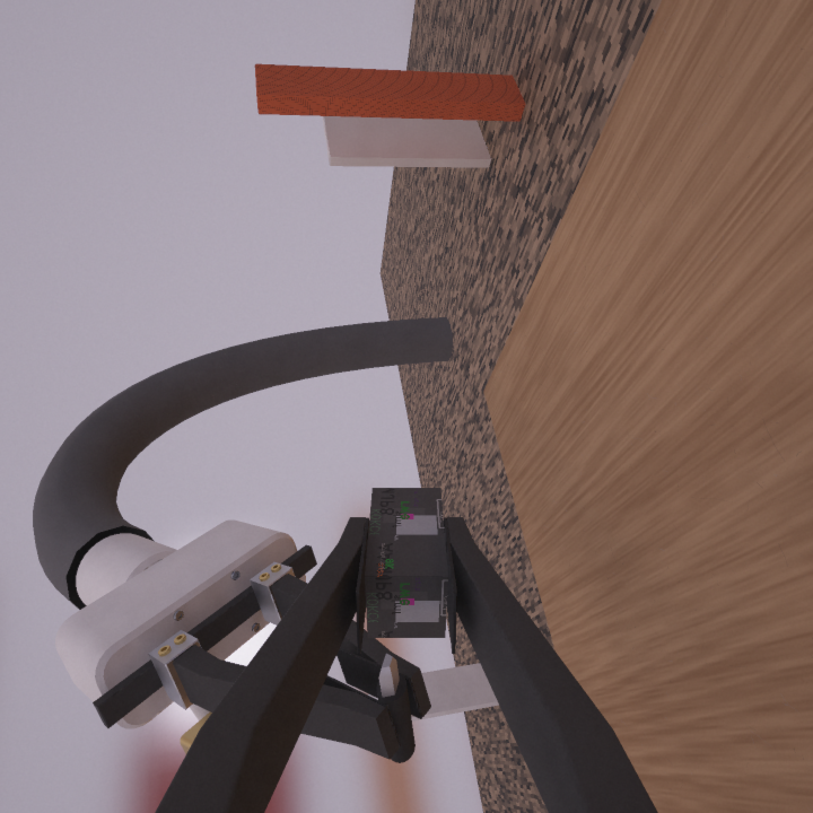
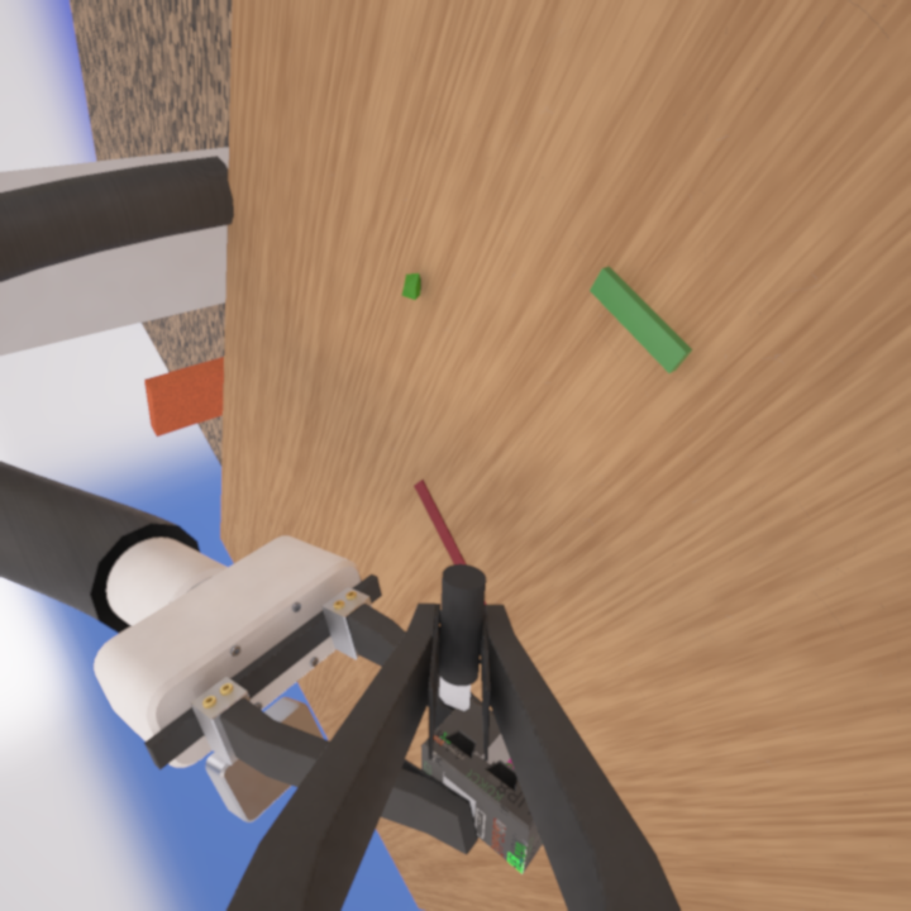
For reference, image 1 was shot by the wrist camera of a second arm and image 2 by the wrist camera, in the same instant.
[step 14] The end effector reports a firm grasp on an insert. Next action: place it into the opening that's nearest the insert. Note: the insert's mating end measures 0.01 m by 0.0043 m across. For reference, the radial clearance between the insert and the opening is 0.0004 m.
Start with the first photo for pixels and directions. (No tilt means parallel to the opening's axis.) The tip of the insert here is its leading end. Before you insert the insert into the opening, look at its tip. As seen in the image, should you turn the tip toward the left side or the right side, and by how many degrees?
The right side, 5 degrees
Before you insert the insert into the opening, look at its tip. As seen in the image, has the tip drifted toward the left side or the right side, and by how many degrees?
The left side, 5 degrees
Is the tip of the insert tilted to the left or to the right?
The tip is tilted to the left.
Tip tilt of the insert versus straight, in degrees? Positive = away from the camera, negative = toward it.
+3°
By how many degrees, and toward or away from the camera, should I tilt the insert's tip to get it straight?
3 degrees, toward the camera.
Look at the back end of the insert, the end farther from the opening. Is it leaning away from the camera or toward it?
Toward it
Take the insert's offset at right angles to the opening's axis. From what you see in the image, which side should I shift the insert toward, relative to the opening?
The right
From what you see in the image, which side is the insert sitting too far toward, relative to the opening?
The left
